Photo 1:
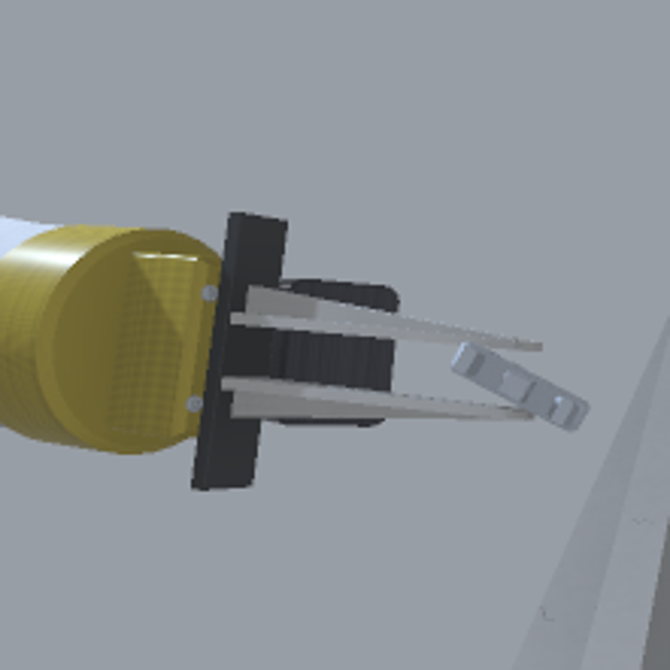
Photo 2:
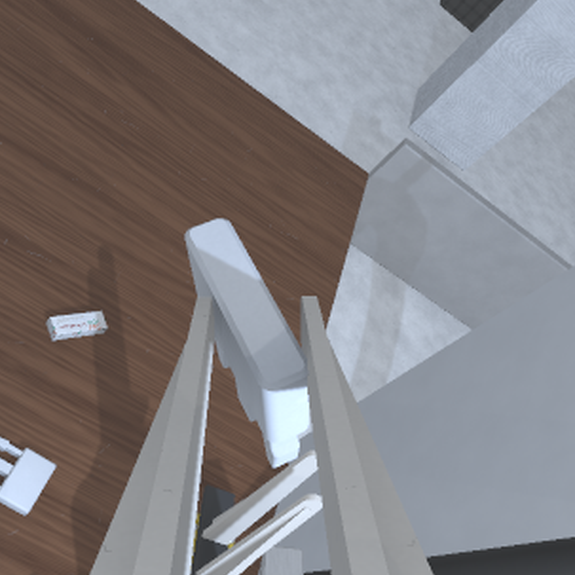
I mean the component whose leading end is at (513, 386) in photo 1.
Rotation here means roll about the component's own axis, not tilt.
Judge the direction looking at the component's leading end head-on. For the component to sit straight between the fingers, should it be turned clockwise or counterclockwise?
counterclockwise
